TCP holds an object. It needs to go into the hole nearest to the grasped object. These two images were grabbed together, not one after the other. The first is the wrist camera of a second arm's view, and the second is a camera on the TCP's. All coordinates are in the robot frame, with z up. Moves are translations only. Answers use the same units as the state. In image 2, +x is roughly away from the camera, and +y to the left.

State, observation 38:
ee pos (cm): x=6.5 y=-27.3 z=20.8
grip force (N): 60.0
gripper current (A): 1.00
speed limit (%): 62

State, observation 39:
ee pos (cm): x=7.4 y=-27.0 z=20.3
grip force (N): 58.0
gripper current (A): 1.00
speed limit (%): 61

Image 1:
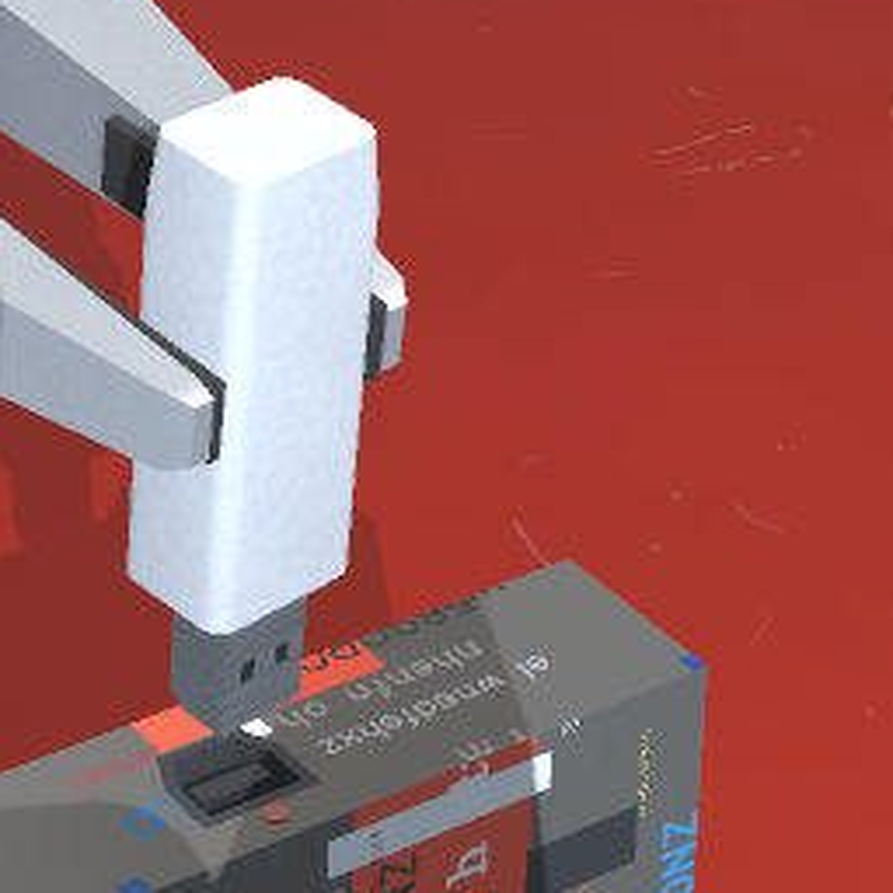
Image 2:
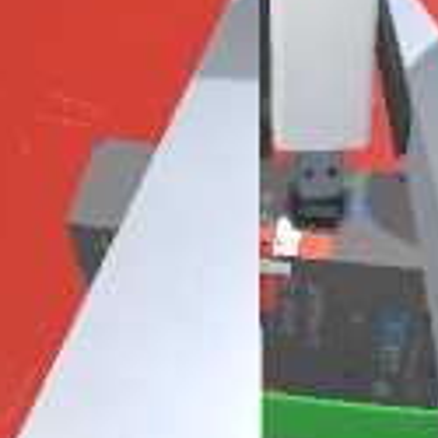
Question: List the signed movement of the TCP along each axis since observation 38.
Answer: x=0.9 y=0.3 z=-0.5

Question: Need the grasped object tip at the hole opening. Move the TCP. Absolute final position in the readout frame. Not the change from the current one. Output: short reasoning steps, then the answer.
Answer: Now at x=7.4 y=-27.0 z=20.3
Move by x=0.0 y=0.0 z=-0.7
x: 7.4 + 0.0 = 7.4
y: -27.0 + 0.0 = -27.0
z: 20.3 - 0.7 = 19.6
Answer: x=7.4 y=-27.0 z=19.6
